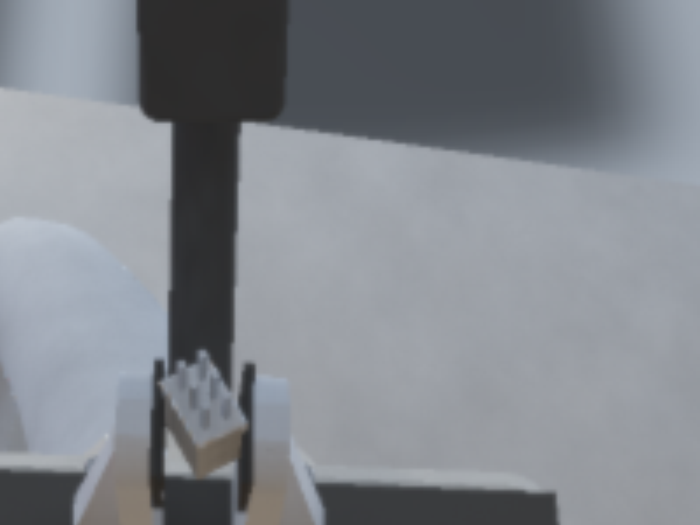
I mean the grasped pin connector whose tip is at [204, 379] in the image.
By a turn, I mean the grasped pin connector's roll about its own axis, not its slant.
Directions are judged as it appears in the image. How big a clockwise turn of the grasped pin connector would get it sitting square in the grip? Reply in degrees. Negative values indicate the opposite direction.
31

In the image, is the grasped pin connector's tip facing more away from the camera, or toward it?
Toward
